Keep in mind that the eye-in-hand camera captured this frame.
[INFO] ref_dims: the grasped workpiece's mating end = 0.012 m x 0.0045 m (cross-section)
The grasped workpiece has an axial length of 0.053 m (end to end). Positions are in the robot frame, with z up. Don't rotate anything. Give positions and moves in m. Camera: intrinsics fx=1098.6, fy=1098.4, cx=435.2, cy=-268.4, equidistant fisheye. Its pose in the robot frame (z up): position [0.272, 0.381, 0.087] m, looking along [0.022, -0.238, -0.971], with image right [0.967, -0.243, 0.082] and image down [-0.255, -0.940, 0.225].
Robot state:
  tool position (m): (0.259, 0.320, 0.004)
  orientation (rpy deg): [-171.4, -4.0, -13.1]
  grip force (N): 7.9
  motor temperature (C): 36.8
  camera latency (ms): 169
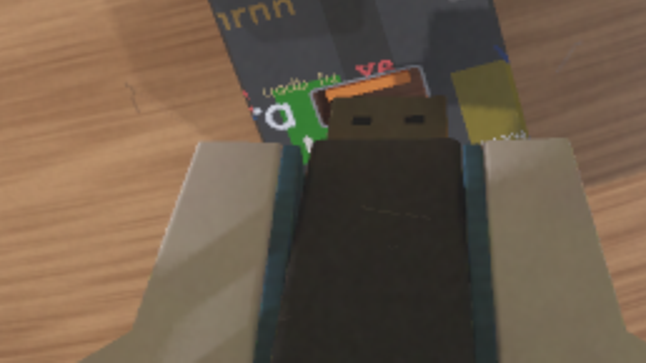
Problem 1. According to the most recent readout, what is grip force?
7.9 N

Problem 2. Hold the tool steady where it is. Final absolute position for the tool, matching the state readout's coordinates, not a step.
(0.259, 0.320, 0.004)
